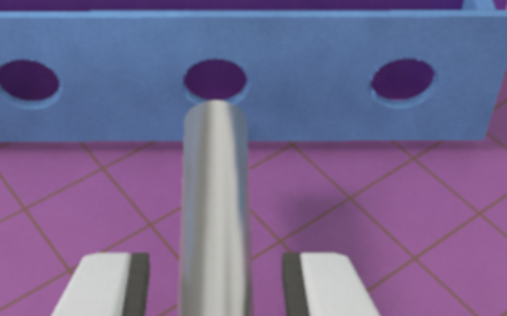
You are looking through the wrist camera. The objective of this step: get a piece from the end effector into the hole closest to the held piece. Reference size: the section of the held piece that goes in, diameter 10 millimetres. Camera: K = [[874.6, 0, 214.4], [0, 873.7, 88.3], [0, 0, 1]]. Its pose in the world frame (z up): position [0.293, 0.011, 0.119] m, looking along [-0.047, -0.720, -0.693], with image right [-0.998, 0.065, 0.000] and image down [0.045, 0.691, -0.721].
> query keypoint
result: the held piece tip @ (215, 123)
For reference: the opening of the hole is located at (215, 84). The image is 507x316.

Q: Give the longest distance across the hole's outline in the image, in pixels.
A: 64

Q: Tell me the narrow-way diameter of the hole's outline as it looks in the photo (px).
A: 46

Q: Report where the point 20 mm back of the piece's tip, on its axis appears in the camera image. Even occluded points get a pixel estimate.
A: (215, 222)

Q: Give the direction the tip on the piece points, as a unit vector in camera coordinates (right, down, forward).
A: [0.00, -0.68, 0.73]

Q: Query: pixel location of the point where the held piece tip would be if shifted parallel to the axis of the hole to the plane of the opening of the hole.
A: (215, 78)

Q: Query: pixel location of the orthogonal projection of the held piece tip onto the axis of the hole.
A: (215, 129)

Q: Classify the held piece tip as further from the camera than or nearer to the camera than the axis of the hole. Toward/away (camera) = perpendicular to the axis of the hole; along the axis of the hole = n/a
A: Nearer

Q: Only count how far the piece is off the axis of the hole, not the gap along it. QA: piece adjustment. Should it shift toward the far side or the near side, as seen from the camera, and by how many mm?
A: Far side, 2 mm

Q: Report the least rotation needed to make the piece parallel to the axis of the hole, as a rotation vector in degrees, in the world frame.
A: [-1, 0, 0]

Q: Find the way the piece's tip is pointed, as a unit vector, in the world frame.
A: [-0.07, -1.00, -0.01]

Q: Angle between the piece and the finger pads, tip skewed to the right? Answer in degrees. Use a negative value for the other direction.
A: 0.0

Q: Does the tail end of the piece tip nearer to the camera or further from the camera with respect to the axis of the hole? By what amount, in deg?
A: 0.8 degrees nearer

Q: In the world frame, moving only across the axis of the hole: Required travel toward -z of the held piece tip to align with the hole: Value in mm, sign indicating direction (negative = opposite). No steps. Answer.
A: 2

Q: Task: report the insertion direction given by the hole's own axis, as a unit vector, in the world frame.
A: [-0.06, -1.00, 0.00]

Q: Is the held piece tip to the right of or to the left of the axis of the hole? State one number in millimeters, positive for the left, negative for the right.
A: 0

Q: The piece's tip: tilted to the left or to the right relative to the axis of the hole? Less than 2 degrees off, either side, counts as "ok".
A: ok
